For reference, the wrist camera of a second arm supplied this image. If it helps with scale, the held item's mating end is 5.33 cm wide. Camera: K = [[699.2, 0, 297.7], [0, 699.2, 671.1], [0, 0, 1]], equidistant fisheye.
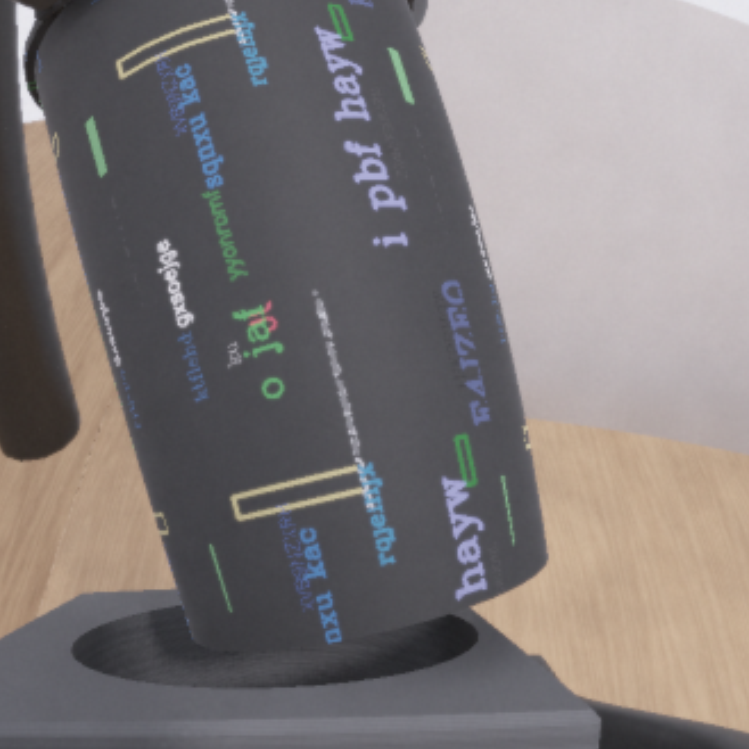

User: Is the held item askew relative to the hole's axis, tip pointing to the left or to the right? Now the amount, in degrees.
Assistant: Right, 13 deg
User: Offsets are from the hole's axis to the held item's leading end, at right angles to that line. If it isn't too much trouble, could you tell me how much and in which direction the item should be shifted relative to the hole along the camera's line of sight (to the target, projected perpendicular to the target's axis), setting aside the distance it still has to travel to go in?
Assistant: 3.4 mm away from the camera
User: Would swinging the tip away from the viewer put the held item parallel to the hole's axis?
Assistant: No
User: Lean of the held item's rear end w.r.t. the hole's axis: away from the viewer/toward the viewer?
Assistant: Toward
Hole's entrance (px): [274, 629]
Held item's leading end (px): [367, 586]
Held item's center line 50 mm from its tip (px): [284, 257]
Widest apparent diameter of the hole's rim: 406 px
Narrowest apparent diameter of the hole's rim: 91 px
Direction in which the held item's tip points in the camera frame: [0.24, 0.92, 0.29]
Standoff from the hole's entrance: 7.0 mm
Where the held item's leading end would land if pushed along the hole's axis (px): [368, 632]
